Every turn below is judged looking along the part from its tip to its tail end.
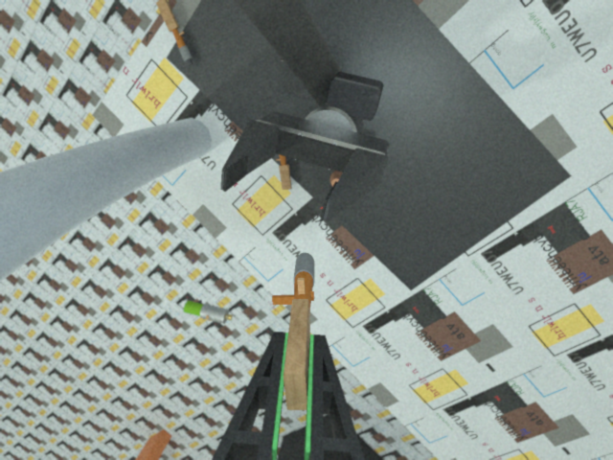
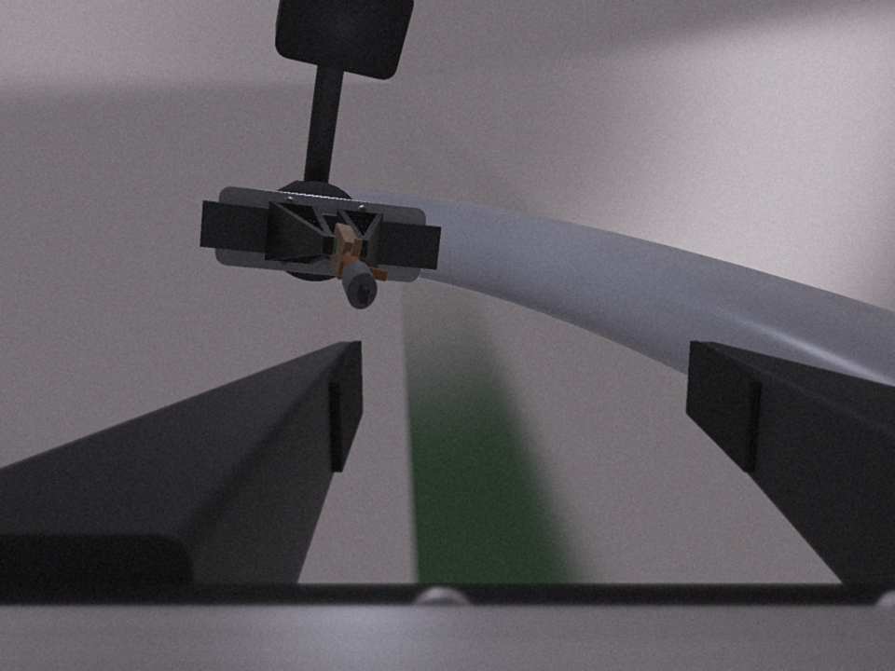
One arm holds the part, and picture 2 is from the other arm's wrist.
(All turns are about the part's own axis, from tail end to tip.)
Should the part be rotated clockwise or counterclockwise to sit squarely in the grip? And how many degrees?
Counterclockwise, 7°

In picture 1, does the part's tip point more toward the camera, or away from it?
Away
